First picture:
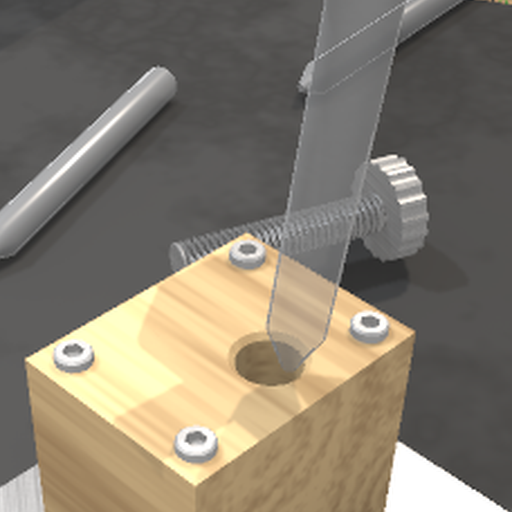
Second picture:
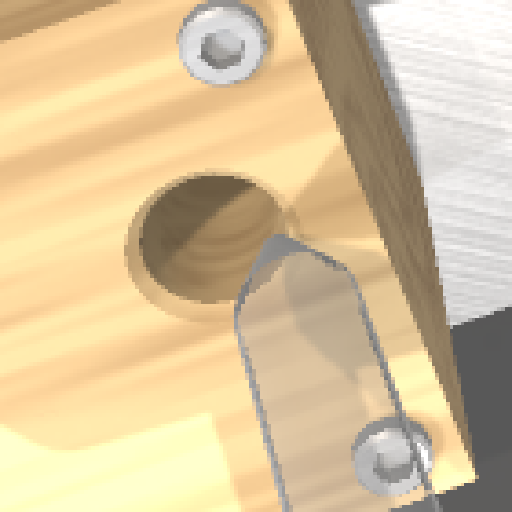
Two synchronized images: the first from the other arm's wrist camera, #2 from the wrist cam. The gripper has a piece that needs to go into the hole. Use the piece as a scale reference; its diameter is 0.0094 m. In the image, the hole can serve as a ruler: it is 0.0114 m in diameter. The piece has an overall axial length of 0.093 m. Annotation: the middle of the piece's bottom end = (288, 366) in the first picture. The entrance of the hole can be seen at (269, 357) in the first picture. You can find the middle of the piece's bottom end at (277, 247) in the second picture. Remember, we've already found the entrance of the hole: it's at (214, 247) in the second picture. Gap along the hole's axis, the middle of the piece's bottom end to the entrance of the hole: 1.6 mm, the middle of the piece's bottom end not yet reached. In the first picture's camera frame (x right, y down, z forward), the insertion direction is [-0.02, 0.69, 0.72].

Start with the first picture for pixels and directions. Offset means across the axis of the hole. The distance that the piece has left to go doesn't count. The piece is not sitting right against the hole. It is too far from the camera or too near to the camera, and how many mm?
Too near to the camera, by 4 mm.
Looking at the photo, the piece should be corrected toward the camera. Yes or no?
No
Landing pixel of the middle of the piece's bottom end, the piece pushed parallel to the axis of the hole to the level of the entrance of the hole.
(288, 374)
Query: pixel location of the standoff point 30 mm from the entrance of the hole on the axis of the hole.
(280, 196)
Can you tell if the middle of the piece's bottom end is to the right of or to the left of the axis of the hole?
right
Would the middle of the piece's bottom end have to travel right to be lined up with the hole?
no
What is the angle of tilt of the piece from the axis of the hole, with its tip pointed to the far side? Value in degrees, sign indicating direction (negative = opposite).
6
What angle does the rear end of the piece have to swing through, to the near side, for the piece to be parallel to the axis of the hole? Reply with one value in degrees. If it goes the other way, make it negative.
-6
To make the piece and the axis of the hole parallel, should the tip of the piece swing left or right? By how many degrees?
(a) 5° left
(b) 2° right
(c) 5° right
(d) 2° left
c
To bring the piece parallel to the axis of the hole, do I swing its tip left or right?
right
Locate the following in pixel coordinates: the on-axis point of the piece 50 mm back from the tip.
(345, 93)
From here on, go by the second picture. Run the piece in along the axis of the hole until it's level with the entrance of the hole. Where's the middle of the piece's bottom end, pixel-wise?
(277, 235)
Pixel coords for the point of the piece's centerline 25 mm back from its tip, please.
(342, 451)
